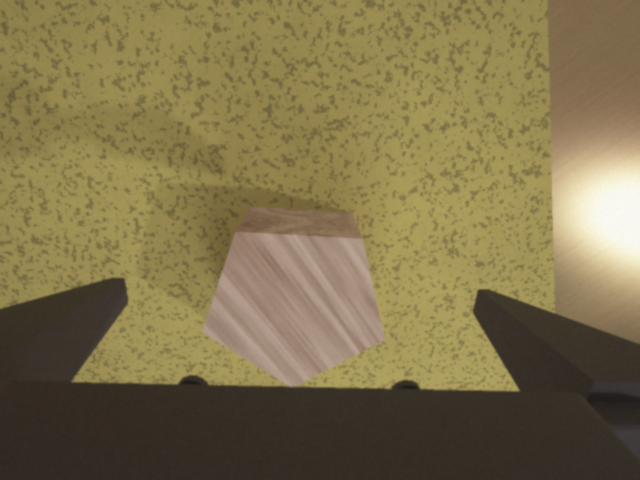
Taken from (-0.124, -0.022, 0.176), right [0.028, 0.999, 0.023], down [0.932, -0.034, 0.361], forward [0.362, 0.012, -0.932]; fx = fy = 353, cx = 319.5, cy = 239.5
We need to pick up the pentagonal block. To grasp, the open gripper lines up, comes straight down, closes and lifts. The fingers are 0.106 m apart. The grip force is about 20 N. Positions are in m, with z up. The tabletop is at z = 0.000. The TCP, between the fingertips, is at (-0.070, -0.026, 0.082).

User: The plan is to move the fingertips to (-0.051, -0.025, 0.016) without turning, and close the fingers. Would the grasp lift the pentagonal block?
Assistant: Yes
